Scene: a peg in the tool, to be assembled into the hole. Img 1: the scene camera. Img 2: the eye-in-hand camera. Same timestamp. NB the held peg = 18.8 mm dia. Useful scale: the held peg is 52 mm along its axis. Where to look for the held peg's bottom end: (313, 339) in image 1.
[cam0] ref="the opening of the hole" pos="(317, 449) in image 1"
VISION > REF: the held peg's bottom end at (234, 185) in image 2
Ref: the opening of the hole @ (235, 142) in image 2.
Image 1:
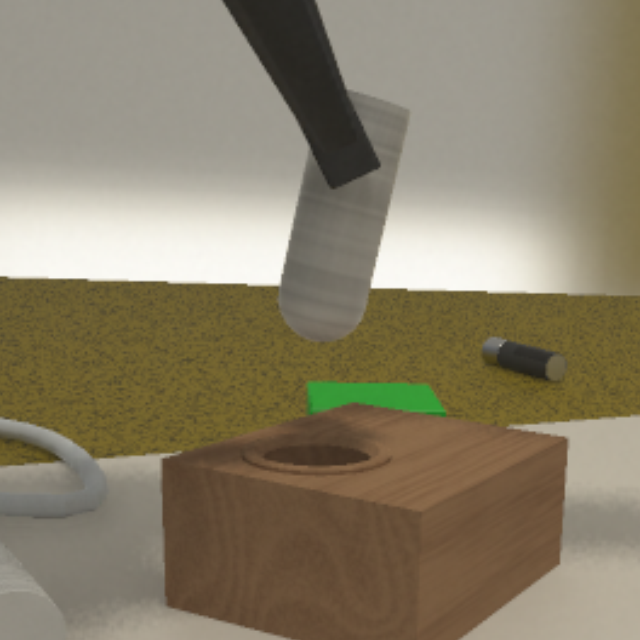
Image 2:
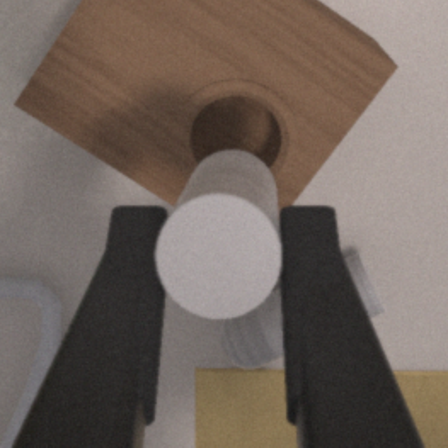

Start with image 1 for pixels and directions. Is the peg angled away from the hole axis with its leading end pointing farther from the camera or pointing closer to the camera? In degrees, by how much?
1.6 deg closer
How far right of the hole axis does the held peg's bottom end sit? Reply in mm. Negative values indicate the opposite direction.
-1.0
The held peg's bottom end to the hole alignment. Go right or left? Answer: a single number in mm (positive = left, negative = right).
-1.0
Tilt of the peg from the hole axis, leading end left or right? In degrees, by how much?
12.0 deg left
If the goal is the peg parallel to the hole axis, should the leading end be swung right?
Yes
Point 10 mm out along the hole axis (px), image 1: (317, 406)
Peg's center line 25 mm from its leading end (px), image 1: (338, 226)
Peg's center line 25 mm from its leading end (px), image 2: (228, 212)
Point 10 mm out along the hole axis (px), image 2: (234, 156)
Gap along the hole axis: 24.8 mm
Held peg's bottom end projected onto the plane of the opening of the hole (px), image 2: (235, 146)
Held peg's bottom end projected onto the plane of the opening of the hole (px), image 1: (312, 449)
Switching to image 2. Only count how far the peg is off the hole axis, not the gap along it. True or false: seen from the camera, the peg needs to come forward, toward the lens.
True
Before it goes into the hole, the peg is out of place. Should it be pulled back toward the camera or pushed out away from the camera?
Pulled back
